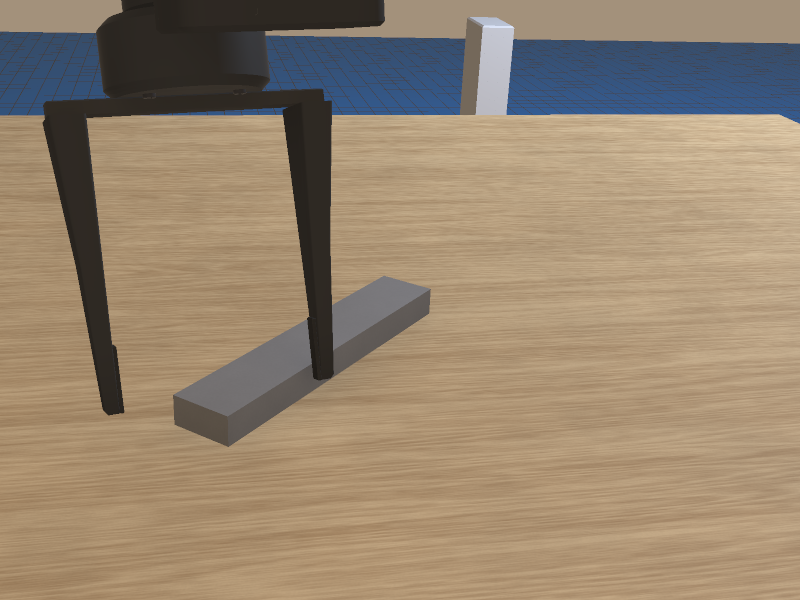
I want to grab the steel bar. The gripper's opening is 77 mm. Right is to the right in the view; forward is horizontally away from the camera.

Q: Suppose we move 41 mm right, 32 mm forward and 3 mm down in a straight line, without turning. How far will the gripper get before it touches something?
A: About 27 mm
